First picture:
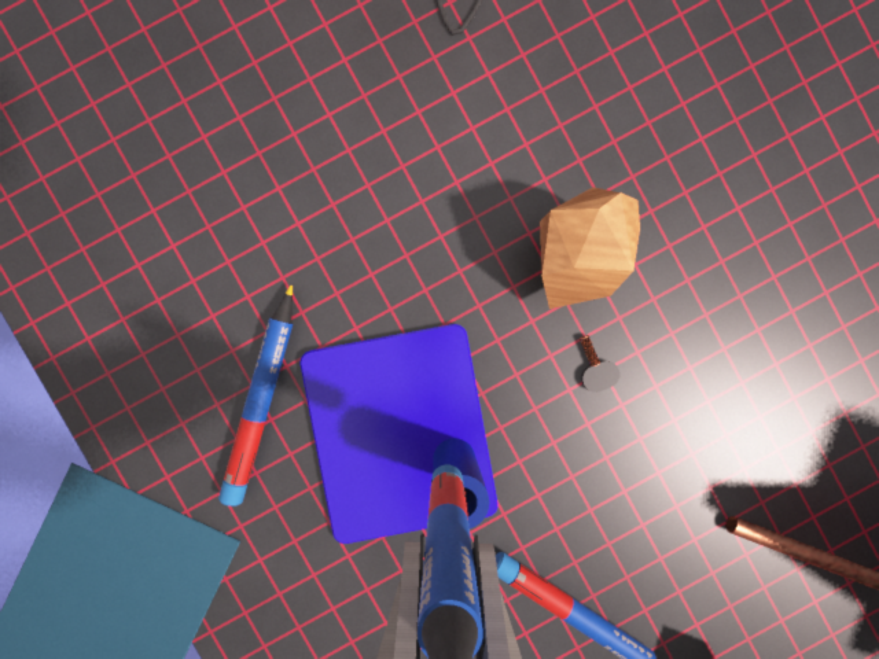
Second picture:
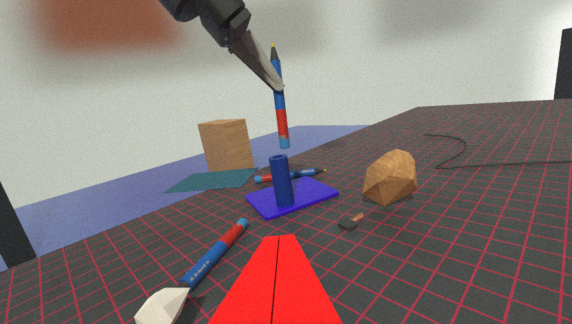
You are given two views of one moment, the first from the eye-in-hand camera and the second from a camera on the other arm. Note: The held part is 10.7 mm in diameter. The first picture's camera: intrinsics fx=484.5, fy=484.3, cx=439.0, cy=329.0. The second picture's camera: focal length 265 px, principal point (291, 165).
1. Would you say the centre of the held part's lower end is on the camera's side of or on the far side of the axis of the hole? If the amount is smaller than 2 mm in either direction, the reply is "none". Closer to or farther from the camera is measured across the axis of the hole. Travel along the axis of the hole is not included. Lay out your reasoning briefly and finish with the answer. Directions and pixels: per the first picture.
The first picture: leading end at (447, 479), hole at (461, 502)
The second picture: leading end at (285, 147), hole at (277, 156)
Let g be the gap along the axis, d the offset away from the first picture's camera, and s the offset to the right in the first picture
s ≈ -3.9 mm
In the first picture it looks -8.1 mm out along the axis: 0.36 g + 0.93 d + 0.03 s = -8.1
In the second picture it looks 8.0 mm out along the axis: 0.97 g - 0.08 d - 0.23 s = 8.0
Solving: g = 6.4 mm, d = -11.1 mm
=> Camera's side
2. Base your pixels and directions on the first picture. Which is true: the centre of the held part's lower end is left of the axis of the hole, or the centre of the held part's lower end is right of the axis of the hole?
Left
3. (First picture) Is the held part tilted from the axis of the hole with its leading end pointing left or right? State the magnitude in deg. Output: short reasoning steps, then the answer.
Leading end at (447, 479)
50 mm back along its center line: (448, 539)
If it were straight, that would be at (454, 549)
The difference has a component of 4.7 px left
At about 4.17 px/mm, that's 4.7 / 4.17 = 1.1 mm
Its rear end leans asin(1.1 / 50) = 1° that way, so its leading end points right
=> Right, 1°
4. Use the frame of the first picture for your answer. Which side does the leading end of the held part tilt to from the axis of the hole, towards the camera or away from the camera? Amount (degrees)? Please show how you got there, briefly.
If it were straight, the held part would be seen about 19° from end-on
It's seen about 16° from end-on
Its rear end leans 19 - 16 = 3° towards the camera, so its leading end points away from the camera
=> Away, 3°
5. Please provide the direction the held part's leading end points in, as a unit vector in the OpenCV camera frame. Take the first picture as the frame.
[0.01, 0.02, 1.00]
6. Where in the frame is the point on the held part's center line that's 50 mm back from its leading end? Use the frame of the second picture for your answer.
(279, 99)
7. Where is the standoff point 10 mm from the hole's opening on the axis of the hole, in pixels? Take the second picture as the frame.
(276, 147)
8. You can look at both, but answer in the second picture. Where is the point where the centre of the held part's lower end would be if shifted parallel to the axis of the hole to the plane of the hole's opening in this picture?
(286, 153)
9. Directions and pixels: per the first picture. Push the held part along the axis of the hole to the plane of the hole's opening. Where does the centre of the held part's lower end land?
(446, 473)
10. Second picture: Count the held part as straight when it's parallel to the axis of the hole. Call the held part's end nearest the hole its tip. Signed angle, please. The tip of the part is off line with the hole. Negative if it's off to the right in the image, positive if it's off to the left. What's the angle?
2°
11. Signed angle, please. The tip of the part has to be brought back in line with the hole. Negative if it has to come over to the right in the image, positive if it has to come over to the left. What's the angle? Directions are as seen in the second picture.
-2°
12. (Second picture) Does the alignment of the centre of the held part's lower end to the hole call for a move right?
No
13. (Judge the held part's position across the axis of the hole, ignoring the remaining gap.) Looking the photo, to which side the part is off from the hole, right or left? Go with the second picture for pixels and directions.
Right
